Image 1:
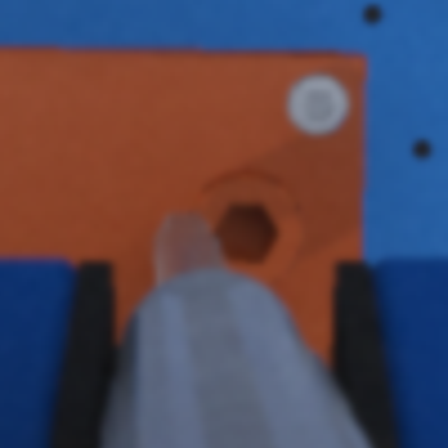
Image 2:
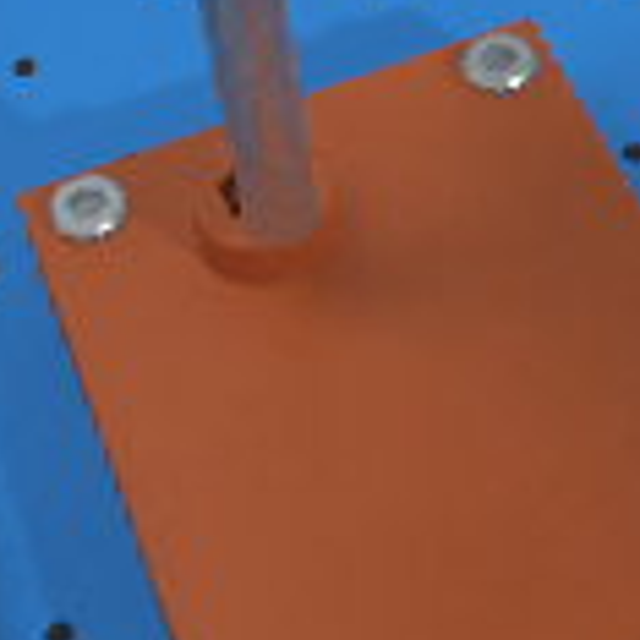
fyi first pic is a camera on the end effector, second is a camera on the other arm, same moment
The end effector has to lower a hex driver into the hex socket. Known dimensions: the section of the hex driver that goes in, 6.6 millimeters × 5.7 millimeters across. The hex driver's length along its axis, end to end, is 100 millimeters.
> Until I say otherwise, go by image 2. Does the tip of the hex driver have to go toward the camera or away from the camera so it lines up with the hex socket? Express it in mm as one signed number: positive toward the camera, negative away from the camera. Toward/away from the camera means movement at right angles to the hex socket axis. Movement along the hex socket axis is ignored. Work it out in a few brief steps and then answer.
Tip at (282, 222), hex socket at (259, 188)
Gap along the axis ≈ 3.2 mm
Pushed straight in, it lands at (285, 244)
Its miss has a component of 60.4 px toward the camera
Scale that way ≈ 9.32 px/mm
Offset = 60.4 / 9.32 = 6.5 mm
Final answer: -6.5

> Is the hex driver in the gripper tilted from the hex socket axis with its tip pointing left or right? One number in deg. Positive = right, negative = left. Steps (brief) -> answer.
Tip at (282, 222)
20 mm back along its center line: (252, 58)
If it were straight, that would be at (257, 69)
The difference has a component of 3.7 px left
At about 12.96 px/mm, that's 3.7 / 12.96 = 0.3 mm
Its back end leans asin(0.3 / 20) = 1° that way, so its tip points right
Final answer: 1

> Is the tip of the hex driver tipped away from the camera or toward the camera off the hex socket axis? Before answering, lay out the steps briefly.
If it were straight, the hex driver would be seen about 37° from end-on
It's seen about 41° from end-on
Its back end leans 41 - 37 = 4° away from the camera, so its tip points toward the camera
Final answer: toward
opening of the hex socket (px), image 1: (246, 233)
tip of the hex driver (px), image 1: (184, 238)
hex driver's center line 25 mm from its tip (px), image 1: (194, 288)
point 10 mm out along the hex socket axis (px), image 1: (248, 250)
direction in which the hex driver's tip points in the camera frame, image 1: [-0.07, -0.04, 1.00]
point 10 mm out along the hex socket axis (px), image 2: (247, 115)
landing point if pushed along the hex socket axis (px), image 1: (185, 233)

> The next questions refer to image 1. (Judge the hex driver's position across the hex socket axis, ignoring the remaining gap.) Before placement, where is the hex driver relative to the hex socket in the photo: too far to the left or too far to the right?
It's too far to the left.
